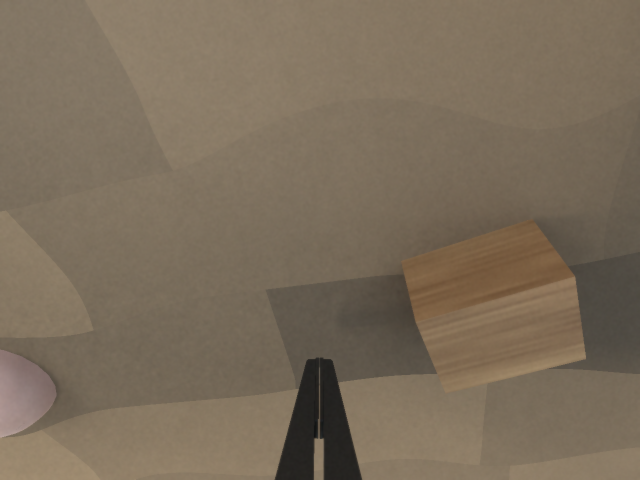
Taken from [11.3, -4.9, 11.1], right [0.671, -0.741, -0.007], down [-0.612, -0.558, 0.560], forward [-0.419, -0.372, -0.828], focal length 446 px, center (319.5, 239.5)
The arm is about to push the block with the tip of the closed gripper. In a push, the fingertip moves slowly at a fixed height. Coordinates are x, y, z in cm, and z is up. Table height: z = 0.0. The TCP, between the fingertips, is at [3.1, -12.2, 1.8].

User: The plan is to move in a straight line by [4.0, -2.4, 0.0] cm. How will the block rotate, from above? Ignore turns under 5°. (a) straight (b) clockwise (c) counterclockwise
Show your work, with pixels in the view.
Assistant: The push goes from [319, 366] to [473, 336].
In the view, it goes mostly right.
The center of mass is at [488, 307]. Projected to the push's height, it's at [493, 319].
The push's line passes below the center of mass.
Pushing right, below the center of mass, turns it counterclockwise.
Answer: c

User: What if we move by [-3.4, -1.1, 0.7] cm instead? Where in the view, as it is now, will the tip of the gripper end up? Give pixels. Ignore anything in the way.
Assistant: [275, 445]

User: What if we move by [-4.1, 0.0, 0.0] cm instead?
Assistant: [241, 424]
